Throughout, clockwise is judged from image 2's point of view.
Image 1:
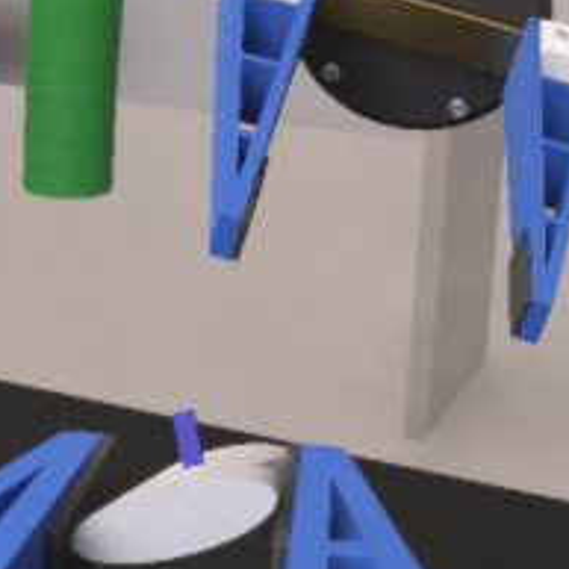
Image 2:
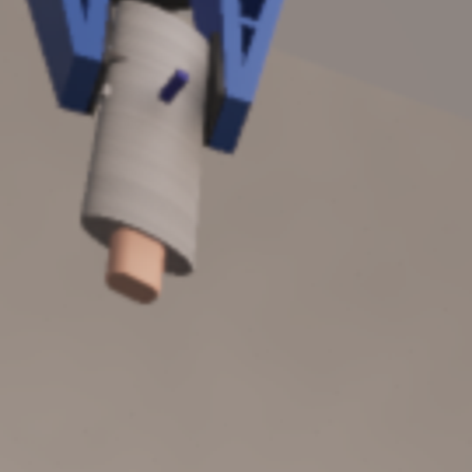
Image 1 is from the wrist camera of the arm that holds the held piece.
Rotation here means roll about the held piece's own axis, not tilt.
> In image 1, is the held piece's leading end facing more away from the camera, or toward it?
away

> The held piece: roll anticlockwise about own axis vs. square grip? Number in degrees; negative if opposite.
-15.7

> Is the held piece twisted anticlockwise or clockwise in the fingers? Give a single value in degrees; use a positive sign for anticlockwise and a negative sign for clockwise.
-15.7
